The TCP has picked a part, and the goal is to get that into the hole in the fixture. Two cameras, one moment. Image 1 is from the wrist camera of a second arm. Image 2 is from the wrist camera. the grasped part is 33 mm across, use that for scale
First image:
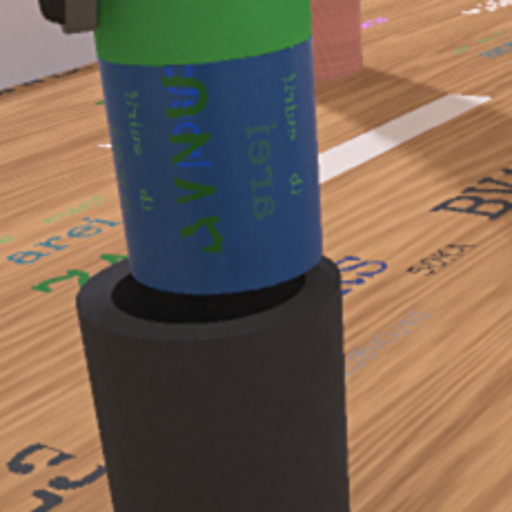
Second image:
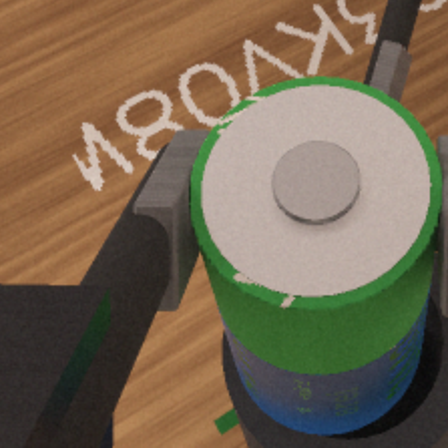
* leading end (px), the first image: (226, 259)
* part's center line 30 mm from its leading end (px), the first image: (207, 72)
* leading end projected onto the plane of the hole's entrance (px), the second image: (328, 342)
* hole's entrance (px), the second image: (350, 340)
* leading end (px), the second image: (328, 335)
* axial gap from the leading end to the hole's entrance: 0.4 cm

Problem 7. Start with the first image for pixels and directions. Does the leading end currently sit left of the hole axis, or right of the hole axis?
right

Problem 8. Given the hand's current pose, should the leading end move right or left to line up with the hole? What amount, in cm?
left, 0.4 cm
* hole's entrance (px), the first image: (208, 284)
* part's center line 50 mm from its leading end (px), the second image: (319, 218)
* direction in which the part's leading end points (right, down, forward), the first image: [0.08, 0.83, 0.55]
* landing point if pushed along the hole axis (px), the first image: (228, 279)

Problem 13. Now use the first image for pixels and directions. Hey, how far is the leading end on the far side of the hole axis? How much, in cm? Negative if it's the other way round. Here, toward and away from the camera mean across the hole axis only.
0.1
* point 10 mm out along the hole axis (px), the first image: (202, 227)

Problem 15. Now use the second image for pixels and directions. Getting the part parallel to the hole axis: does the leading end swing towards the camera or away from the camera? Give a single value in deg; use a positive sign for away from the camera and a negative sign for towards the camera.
0
